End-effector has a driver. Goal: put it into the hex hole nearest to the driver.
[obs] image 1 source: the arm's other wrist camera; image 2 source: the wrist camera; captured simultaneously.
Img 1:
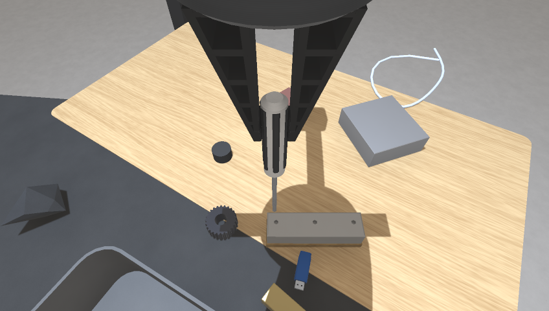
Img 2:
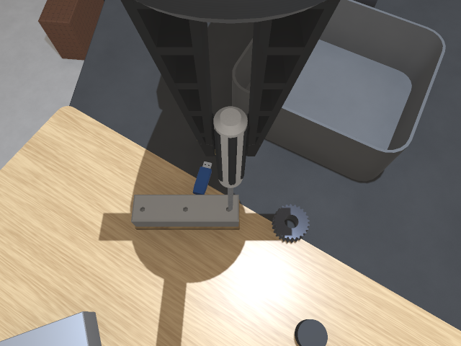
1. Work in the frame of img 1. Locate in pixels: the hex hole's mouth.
(276, 221)

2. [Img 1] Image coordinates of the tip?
(274, 210)

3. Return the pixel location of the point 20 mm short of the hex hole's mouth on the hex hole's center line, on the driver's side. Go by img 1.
(276, 212)

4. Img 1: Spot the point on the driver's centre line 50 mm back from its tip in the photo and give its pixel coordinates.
(274, 180)

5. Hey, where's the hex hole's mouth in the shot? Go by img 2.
(228, 209)

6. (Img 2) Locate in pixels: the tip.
(230, 208)

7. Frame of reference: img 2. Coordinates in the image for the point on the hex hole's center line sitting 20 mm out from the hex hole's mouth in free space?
(228, 201)

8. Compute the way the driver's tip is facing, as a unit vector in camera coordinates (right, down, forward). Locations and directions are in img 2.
[0.00, 0.40, 0.92]

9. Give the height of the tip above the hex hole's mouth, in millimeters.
16.0 mm

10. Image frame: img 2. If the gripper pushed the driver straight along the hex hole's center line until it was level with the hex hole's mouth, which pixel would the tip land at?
(230, 214)

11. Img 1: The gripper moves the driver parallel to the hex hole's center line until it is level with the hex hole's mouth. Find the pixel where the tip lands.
(274, 217)

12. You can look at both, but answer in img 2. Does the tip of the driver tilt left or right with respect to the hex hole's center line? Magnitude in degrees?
0 deg

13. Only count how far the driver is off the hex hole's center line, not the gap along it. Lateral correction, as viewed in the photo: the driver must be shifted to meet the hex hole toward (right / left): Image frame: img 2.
Left

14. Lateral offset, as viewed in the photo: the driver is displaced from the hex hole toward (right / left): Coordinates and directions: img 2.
Right

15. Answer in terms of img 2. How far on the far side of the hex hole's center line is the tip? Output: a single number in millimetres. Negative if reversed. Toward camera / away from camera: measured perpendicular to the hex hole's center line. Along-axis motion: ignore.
-4.3

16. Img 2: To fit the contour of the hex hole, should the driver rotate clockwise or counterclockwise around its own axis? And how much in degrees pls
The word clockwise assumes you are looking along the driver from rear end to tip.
Hard to tell from this view: probably between 46 deg clockwise and 8 deg counterclockwise. A closer look or another angle would help.

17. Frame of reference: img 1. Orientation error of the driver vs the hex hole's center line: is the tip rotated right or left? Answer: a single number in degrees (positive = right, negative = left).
0
